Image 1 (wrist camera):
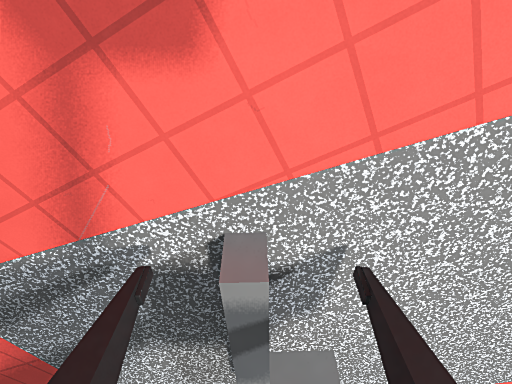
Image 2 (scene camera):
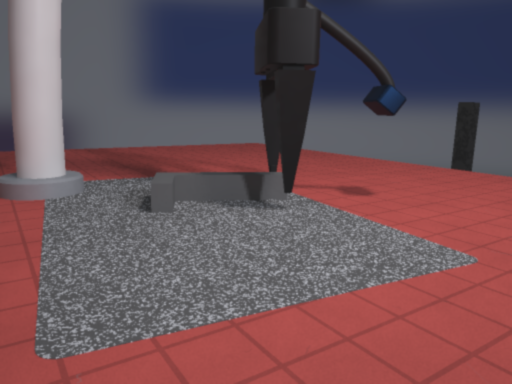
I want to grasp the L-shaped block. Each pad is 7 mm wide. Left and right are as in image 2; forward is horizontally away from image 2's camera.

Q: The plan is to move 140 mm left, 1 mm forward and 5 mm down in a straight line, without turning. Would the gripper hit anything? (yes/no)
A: yes
